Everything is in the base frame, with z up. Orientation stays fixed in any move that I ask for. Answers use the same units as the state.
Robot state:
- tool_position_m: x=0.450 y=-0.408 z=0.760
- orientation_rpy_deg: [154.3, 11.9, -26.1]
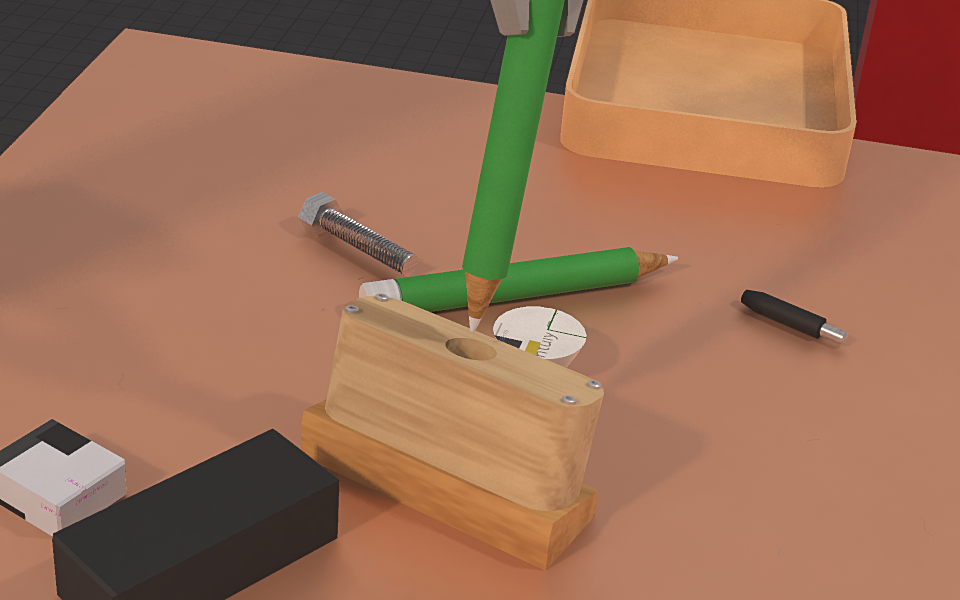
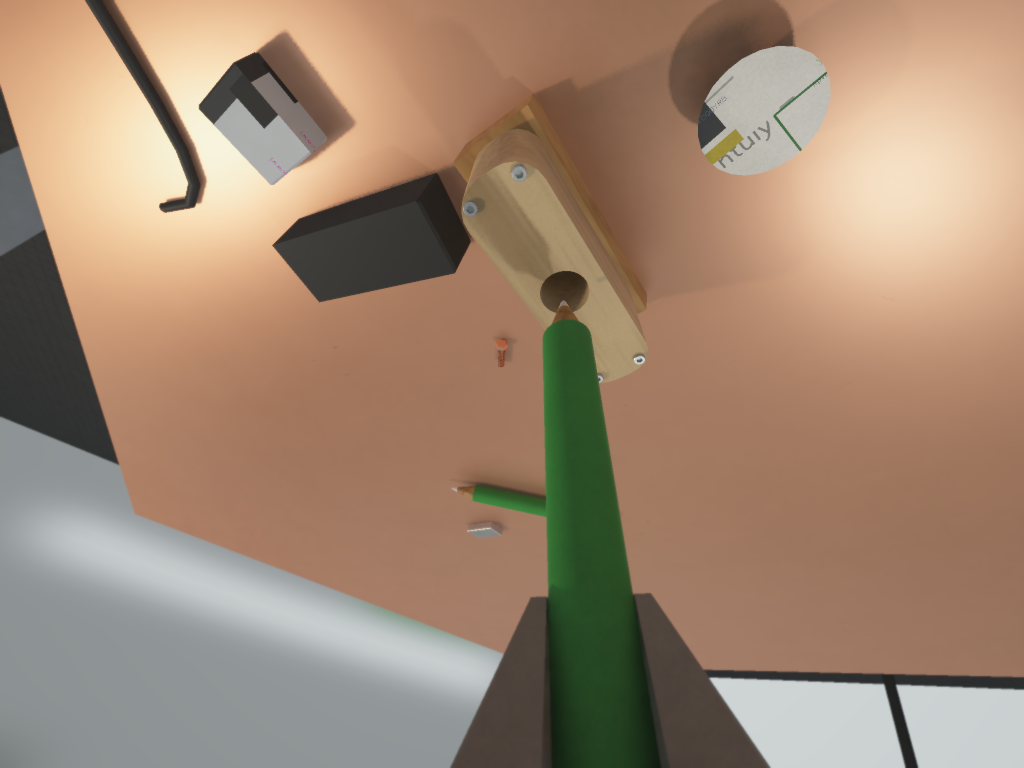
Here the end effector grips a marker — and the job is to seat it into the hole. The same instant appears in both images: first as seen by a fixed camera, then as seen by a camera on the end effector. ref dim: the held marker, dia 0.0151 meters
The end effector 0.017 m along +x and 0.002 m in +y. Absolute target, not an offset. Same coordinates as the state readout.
x=0.467 y=-0.406 z=0.760

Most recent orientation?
[154.3, 11.9, -26.1]
